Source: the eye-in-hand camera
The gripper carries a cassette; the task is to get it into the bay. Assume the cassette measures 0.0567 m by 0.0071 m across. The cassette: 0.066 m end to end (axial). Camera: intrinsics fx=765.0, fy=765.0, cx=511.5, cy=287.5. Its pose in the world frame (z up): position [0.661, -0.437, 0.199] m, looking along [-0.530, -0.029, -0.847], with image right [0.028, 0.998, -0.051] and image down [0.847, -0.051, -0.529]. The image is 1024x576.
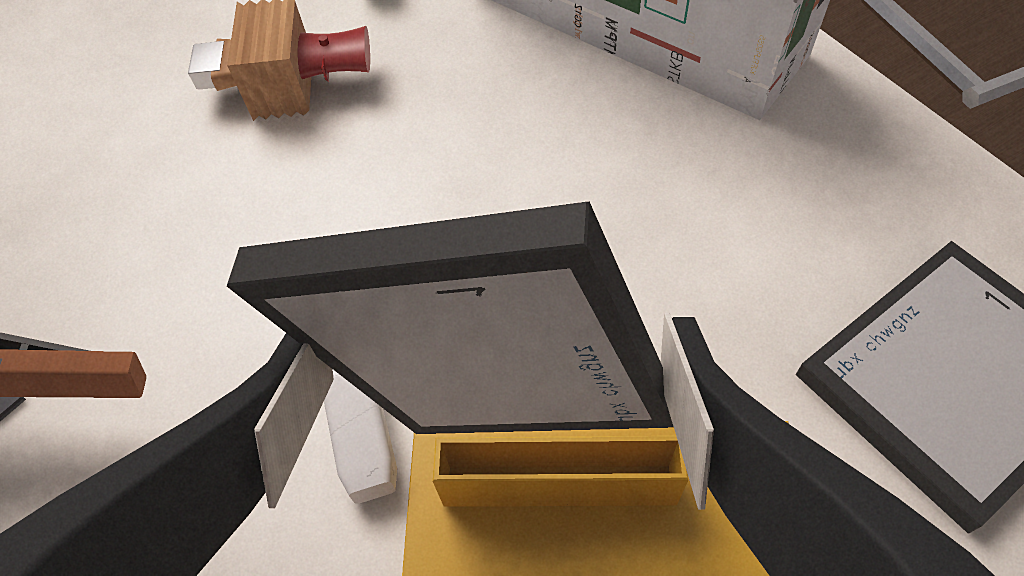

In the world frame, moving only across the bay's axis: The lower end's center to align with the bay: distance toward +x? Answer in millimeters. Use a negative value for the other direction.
0.1

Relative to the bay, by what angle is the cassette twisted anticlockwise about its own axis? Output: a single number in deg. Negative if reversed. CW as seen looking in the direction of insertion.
-5.5

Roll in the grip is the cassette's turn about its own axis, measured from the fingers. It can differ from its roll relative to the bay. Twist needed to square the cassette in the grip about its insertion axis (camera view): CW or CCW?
CCW

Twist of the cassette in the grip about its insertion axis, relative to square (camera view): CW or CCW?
CW

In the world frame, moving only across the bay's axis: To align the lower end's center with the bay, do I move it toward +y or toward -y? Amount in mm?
+y, 4.1 mm

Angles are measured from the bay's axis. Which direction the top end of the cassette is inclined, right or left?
It is inclined to the left.

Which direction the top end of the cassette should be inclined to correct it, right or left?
It should be inclined to the right.

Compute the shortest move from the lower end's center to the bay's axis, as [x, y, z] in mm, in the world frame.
[0.1, 4.1, 0.0]

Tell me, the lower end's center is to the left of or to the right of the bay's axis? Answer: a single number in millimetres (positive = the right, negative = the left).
-4.1

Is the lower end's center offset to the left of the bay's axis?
yes

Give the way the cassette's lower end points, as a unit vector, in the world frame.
[0.01, 0.29, -0.96]
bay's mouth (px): (559, 457)
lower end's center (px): (539, 415)
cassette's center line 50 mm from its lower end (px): (441, 301)
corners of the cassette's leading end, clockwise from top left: (421, 404), (674, 394), (675, 428), (416, 434)
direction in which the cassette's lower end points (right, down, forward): [0.34, 0.50, 0.80]
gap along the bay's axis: 26.5 mm
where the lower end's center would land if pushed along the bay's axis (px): (541, 458)
